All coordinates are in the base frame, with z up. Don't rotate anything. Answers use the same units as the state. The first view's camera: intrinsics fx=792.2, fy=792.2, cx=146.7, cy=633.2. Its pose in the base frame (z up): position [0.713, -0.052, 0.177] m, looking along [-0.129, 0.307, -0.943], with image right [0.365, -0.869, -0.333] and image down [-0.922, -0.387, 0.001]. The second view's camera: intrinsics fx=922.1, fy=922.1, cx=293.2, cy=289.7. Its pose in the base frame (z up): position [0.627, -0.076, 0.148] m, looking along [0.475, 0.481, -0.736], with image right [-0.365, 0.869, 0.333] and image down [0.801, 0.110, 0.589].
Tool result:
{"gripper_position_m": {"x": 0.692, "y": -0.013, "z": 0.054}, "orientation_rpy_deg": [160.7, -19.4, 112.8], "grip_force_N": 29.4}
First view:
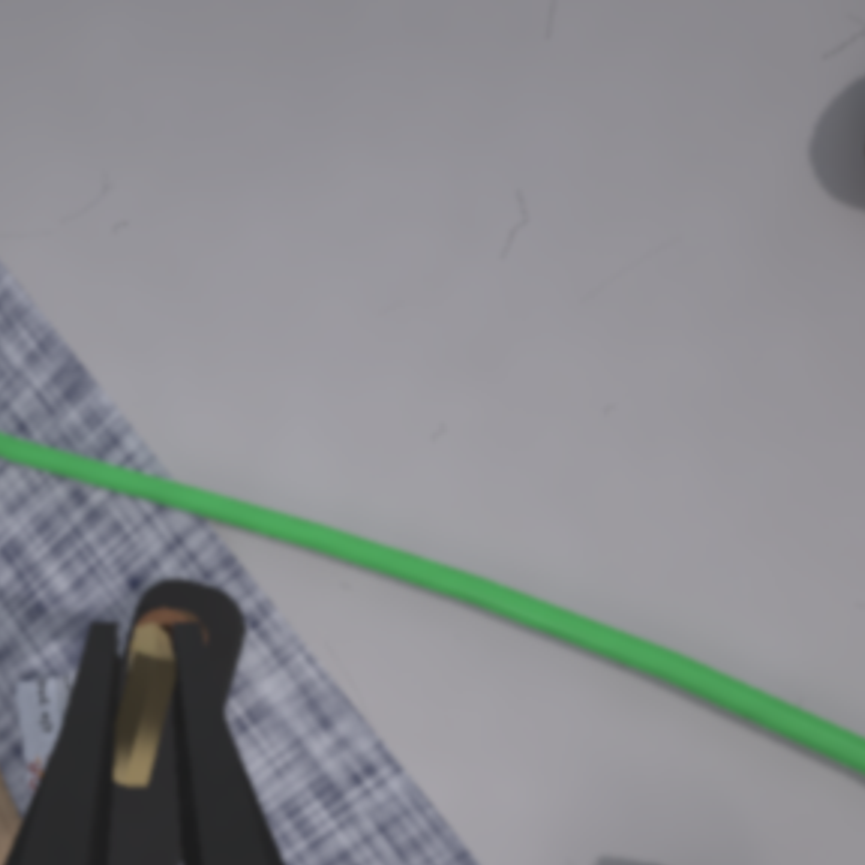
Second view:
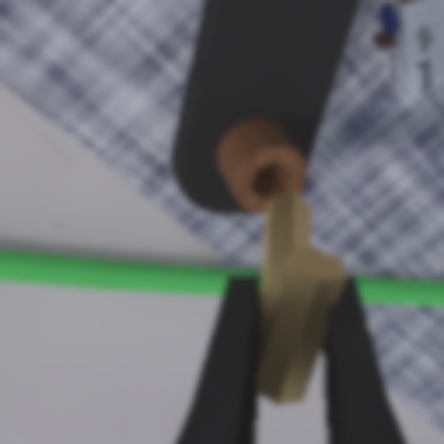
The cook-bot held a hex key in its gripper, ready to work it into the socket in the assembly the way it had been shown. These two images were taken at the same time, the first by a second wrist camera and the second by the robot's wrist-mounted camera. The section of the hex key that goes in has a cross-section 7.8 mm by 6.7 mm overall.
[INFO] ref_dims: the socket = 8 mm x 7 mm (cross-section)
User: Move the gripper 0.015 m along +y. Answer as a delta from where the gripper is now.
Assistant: {"x": 0.000, "y": 0.015, "z": 0.000}
